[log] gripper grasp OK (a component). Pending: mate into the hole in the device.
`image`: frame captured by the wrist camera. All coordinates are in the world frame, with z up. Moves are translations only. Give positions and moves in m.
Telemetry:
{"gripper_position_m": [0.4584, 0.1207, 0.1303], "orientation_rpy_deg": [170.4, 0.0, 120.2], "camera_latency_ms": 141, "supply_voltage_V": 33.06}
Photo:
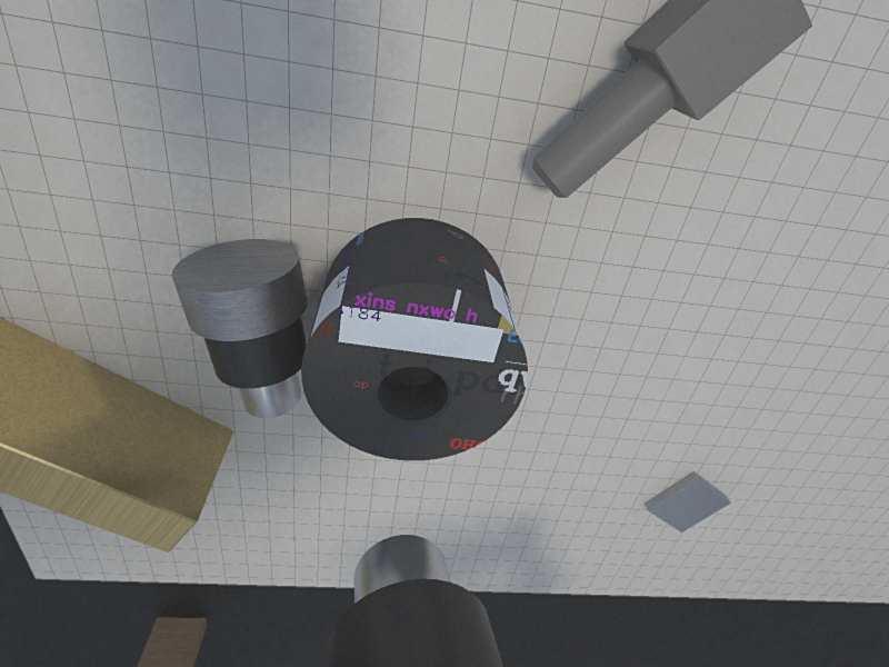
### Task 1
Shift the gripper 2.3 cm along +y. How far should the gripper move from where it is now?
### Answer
[0.0000, 0.0230, 0.0000]
